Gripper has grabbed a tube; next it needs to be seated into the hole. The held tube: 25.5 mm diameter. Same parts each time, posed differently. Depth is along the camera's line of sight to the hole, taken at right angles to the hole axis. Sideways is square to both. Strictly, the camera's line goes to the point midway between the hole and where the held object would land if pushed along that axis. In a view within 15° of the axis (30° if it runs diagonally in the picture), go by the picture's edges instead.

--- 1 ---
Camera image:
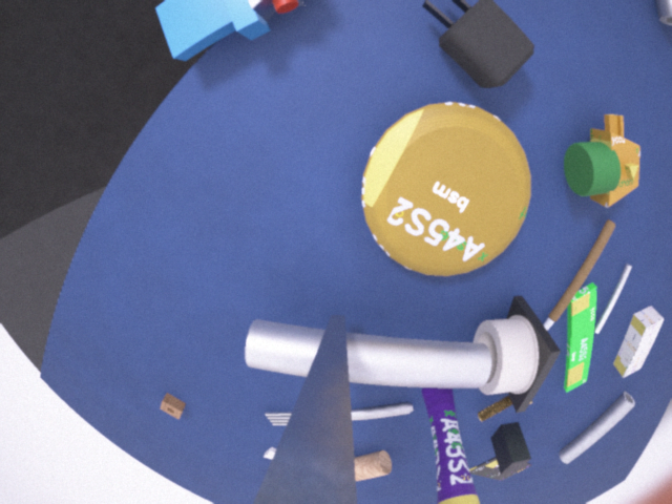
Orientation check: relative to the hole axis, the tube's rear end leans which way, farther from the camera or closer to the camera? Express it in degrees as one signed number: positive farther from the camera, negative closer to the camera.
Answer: -6
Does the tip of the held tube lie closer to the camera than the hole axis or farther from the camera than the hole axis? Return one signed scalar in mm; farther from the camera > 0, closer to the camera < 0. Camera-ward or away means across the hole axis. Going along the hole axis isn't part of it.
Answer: -4.1
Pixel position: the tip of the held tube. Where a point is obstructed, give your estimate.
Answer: (479, 365)

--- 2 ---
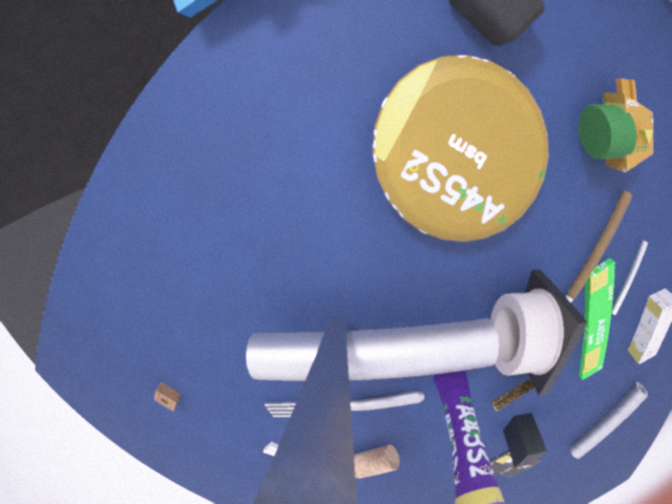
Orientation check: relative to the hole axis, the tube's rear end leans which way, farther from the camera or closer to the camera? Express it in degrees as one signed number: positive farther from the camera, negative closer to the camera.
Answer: 2
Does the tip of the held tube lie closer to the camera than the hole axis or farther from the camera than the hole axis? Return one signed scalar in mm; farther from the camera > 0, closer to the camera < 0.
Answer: 2.0
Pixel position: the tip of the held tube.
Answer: (488, 342)

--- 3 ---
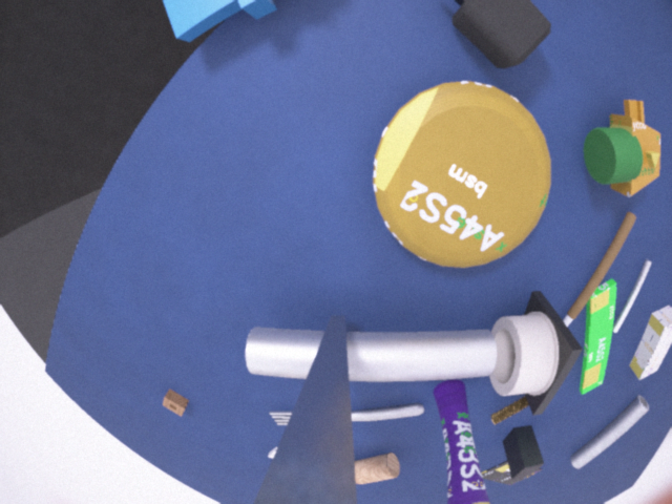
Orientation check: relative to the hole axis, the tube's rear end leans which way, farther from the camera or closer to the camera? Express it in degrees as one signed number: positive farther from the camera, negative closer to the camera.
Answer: -2
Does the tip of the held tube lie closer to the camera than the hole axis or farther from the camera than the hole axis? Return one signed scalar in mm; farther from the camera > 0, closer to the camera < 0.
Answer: 0.7
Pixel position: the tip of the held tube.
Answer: (486, 352)

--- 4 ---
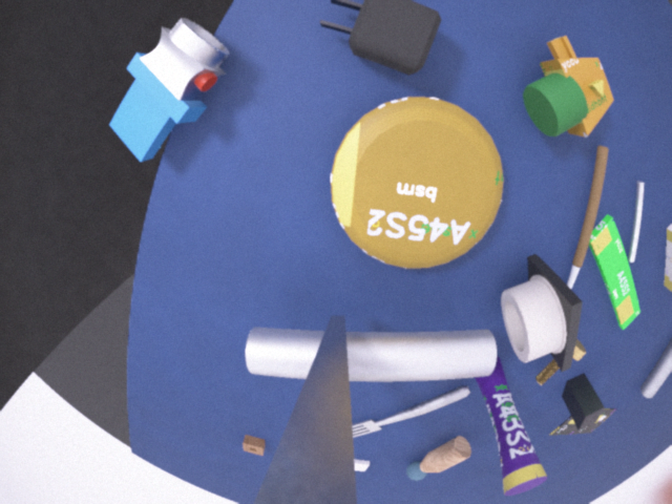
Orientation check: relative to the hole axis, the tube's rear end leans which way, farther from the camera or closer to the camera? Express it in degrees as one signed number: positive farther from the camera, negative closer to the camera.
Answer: -16
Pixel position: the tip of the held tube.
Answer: (486, 352)
